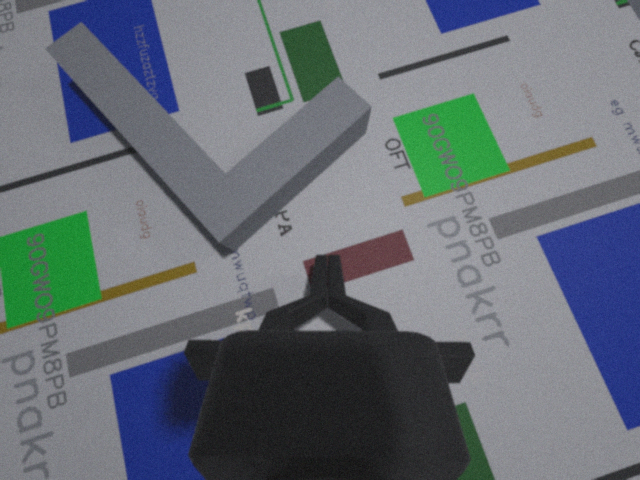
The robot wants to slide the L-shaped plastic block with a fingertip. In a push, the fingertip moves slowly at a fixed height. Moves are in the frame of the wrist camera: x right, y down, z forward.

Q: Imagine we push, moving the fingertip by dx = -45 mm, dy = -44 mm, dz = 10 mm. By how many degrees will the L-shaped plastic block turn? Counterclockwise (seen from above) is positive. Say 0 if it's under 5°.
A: 0

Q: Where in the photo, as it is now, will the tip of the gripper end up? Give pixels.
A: (241, 176)

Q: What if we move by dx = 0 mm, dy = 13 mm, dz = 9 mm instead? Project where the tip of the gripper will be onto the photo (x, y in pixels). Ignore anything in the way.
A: (327, 286)

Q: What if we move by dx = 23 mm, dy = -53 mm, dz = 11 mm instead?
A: (371, 159)
